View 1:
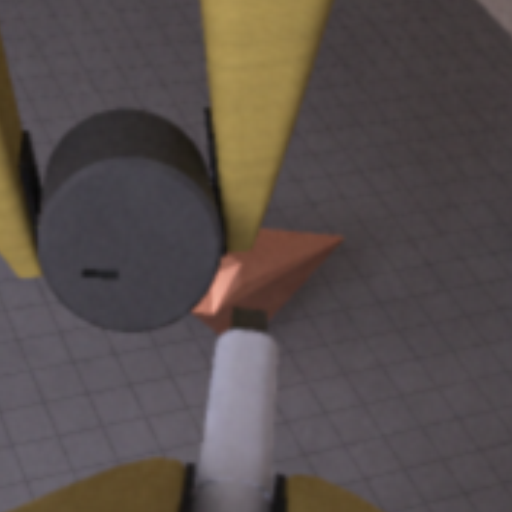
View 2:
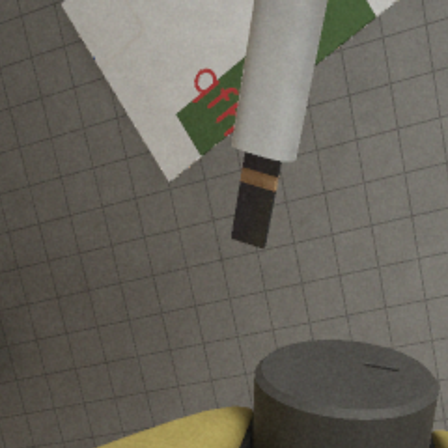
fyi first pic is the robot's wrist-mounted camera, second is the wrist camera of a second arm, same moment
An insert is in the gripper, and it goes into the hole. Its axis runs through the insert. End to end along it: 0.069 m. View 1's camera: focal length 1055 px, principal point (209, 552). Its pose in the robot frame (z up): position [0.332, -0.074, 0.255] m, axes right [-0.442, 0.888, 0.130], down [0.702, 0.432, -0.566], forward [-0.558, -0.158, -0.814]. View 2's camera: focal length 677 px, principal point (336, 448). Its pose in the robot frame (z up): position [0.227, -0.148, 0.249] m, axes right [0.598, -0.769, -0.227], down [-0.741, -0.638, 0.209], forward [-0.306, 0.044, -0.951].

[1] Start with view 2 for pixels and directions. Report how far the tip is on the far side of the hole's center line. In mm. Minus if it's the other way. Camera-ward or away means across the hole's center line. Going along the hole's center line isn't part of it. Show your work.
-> View 2: tip at (248, 243), hole at (380, 366)
View 1: tip at (250, 311), hole at (100, 274)
Let g be the gap along the axis, d the offset away from view 2's camera, and s the offset to the right in view 2
s ≈ -23.5 mm
In view 2 it looks 17.1 mm out along the axis: 0.93 g + 0.38 d + 0.04 s = 17.1
In view 1 it looks 5.1 mm out along the axis: 0.43 g + 0.88 d + 0.2 s = 5.1
Solving: g = 18.6 mm, d = 2.1 mm
Final answer: +2.1

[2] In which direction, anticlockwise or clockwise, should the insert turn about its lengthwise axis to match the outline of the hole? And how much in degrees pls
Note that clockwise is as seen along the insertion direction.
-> clockwise, 1°

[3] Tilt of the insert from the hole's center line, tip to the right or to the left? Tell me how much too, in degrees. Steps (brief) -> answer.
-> Tip at (248, 243)
30 mm back along its center line: (285, 30)
If it were straight, that would be at (252, 24)
The difference has a component of 33.7 px to the right
At about 7.21 px/mm, that's 33.7 / 7.21 = 4.7 mm
Its tail end leans asin(4.7 / 30) = 9° that way, so its tip points to the left
Final answer: left, 9°
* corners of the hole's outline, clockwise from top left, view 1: (83, 269), (118, 271), (117, 280), (83, 277)
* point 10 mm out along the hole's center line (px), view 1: (100, 301)
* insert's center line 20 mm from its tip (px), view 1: (243, 380)
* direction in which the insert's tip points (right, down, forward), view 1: [0.08, -0.67, 0.74]
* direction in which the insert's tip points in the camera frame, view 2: [-0.24, 0.85, 0.47]
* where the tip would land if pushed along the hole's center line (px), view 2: (246, 352)
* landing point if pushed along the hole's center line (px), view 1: (238, 261)
